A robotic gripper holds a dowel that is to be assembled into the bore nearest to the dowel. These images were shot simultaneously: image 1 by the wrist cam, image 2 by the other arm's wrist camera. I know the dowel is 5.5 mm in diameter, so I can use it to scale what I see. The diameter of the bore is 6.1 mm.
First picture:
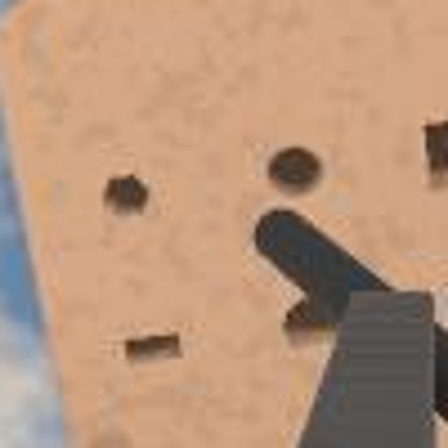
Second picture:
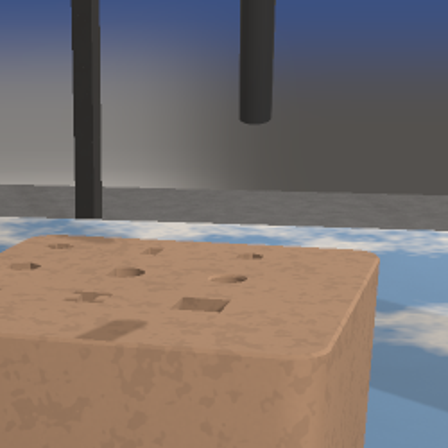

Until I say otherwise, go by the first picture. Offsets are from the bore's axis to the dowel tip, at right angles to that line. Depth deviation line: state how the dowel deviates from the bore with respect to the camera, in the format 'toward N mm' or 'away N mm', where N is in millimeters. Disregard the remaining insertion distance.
toward 3.3 mm

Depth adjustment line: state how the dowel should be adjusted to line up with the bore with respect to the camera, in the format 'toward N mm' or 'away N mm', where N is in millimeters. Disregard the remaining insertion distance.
away 3.3 mm

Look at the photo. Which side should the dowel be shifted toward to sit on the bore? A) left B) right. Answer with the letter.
B

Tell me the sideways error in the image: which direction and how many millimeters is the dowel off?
Left, 1.9 mm

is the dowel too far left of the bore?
yes

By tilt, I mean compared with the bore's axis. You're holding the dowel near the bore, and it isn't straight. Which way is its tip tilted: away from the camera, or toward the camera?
away

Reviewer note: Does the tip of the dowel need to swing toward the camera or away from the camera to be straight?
The tip needs to swing 5° toward the camera.

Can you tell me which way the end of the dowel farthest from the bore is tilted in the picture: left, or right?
Right

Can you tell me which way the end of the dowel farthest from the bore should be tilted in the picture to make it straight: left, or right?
Left
